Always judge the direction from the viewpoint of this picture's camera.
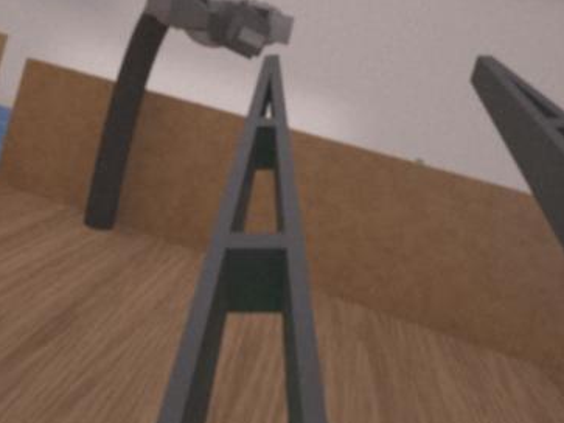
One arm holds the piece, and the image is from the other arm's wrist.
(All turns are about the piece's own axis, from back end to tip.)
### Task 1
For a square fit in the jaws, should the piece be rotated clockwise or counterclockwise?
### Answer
counterclockwise
